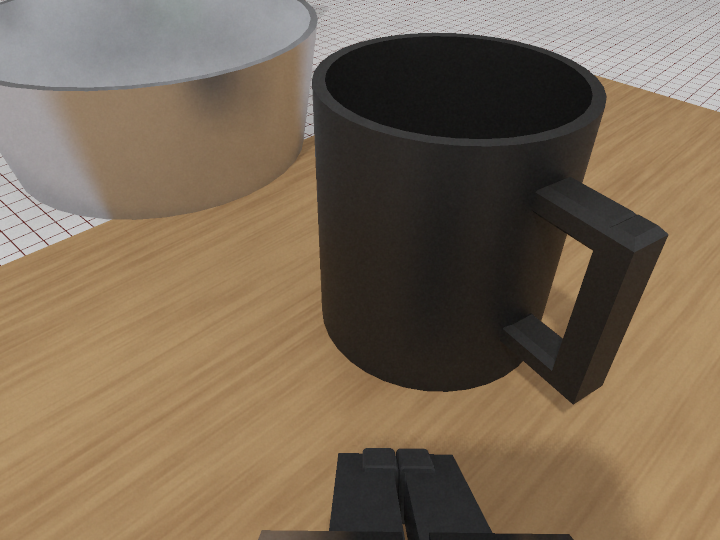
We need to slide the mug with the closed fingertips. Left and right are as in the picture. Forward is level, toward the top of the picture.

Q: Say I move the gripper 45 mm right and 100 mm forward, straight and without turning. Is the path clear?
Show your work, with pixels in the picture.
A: Path of the gripper's tip: (395, 474) to (496, 246)
Height above the table: 7 mm to 7 mm
After 33 mm, a finger hits the mug at (428, 364).
Answer: No.

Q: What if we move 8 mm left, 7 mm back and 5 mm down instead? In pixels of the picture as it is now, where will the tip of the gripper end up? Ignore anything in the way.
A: (363, 508)

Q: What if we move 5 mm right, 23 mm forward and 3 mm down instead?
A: (406, 409)

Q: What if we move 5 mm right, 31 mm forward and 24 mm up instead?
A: (413, 326)
